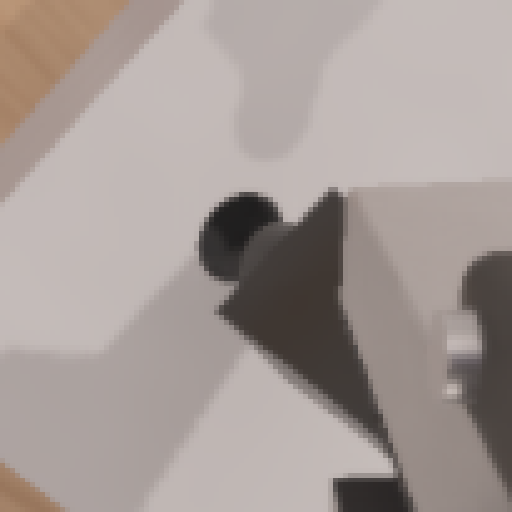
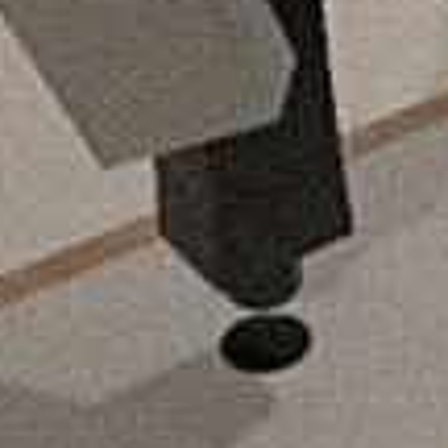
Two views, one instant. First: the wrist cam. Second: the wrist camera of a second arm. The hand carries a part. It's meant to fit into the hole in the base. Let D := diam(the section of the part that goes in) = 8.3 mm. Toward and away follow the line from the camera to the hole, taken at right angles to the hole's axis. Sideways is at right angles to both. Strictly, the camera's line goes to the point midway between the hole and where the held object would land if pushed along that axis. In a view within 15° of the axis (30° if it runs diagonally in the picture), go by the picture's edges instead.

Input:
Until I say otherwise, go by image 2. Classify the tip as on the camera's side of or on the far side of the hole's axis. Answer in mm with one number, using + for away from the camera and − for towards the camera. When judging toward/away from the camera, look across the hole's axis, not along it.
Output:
0

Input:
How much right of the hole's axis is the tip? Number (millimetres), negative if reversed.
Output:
0

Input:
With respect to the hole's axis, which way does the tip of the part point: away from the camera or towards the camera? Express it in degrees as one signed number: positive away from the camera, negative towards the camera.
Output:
0

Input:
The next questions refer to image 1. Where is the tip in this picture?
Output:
(276, 261)

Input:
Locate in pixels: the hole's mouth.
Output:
(241, 238)

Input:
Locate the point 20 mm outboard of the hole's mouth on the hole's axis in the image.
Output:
(336, 315)

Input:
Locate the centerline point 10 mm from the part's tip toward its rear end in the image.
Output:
(325, 300)

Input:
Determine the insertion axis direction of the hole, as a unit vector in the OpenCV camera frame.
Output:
[-0.36, -0.53, 0.77]

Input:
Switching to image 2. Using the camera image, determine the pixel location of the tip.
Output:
(262, 285)

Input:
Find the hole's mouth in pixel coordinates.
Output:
(266, 342)

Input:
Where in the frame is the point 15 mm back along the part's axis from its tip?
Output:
(249, 165)

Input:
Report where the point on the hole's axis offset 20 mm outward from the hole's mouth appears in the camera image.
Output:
(248, 187)

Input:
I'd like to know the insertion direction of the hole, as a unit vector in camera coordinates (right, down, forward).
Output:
[-0.02, 0.80, 0.60]

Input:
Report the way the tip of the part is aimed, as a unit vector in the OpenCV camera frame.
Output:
[-0.02, 0.80, 0.59]

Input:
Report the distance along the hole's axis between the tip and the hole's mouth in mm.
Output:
7 mm

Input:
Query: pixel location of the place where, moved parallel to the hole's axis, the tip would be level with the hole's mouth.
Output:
(268, 340)

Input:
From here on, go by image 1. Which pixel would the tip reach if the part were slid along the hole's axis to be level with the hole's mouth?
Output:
(243, 234)
